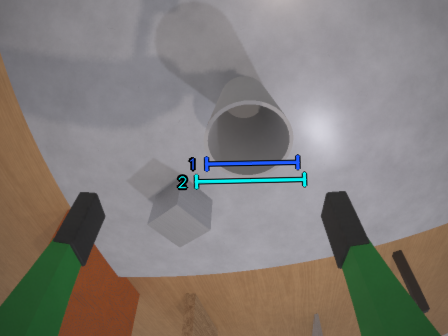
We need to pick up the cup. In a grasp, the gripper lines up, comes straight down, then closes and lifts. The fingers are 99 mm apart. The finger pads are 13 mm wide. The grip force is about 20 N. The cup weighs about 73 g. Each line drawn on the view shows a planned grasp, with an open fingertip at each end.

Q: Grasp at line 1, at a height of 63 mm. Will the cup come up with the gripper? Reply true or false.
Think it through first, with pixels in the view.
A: Open fingertips: [206, 164] and [297, 162]
Way in: clear.
Between the pads: nothing. They close 4 mm to the side of it.
Answer: false
